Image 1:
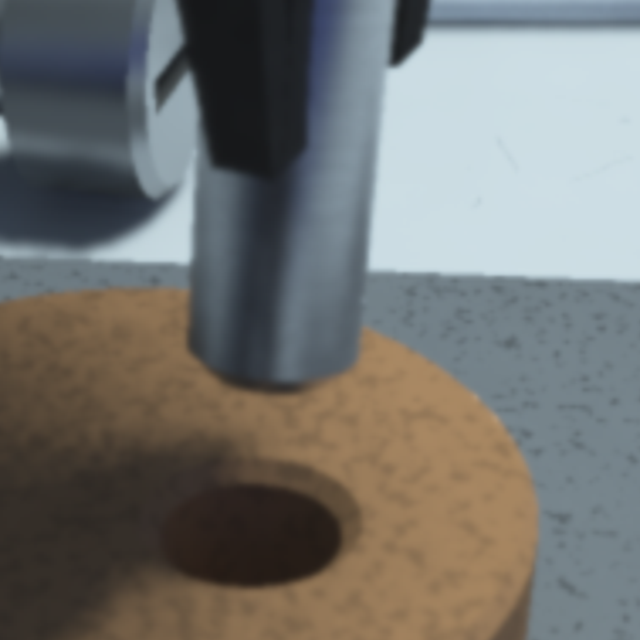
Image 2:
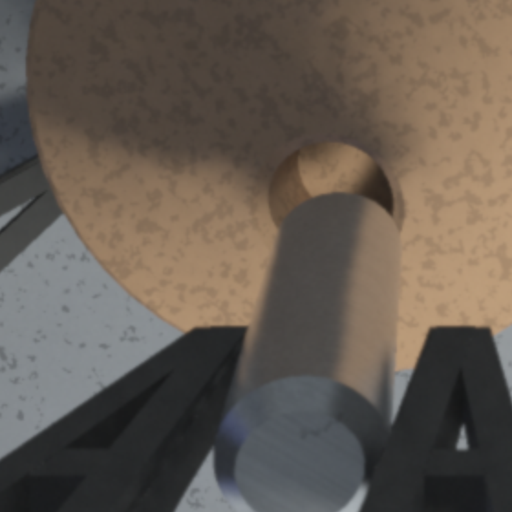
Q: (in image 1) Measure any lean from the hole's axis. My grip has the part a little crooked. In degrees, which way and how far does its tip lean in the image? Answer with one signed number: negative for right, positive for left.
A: 4°
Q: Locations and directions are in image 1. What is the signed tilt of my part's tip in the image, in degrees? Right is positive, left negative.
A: -4°
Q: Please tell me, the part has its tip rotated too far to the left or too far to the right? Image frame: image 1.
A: Too far to the left.
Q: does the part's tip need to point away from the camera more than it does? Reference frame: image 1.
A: yes
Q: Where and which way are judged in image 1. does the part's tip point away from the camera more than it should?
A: no
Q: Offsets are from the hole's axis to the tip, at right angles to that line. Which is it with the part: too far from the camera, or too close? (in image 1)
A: Too far from the camera, 3.6 mm.
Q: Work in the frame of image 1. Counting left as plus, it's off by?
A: -1.6 mm
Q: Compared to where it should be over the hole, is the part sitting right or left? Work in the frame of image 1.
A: right
